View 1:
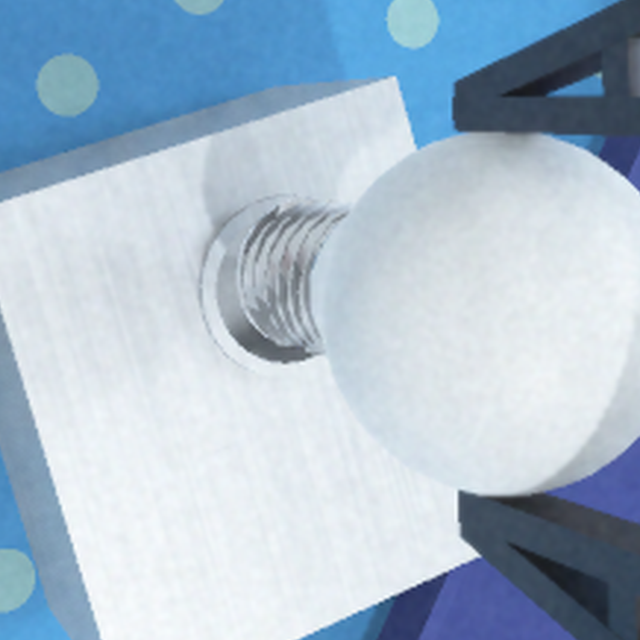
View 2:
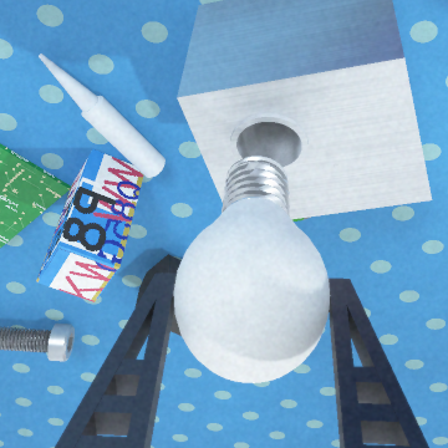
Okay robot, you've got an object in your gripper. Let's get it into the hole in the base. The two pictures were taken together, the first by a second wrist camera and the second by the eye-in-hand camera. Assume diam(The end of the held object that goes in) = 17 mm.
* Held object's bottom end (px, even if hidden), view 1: (299, 272)
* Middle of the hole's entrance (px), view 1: (289, 286)
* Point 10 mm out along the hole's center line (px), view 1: (319, 294)
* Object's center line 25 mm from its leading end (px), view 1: (426, 295)
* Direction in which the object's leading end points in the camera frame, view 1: [-0.52, 0.01, 0.85]
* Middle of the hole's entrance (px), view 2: (269, 145)
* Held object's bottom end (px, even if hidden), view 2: (257, 180)
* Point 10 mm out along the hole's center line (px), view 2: (267, 173)
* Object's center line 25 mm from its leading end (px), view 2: (253, 250)
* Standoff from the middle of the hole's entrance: 10.3 mm
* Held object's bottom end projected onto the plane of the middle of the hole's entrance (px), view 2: (259, 151)
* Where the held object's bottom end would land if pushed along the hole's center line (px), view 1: (269, 264)
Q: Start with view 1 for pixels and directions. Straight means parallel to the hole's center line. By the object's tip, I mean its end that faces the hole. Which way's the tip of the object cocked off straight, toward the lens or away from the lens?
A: Toward
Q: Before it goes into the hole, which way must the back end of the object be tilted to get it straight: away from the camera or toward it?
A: The back end must be tilted 10° toward the camera.
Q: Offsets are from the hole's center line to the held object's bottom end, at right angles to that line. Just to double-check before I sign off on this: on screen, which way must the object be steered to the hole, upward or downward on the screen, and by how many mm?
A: Downward, 1.9 mm
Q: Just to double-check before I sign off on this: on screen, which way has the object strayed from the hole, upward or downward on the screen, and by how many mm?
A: Upward, 1.9 mm
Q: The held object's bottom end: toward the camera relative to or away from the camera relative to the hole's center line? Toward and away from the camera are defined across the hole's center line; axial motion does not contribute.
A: Toward
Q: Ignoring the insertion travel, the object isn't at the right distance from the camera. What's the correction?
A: Move it farther from the camera.
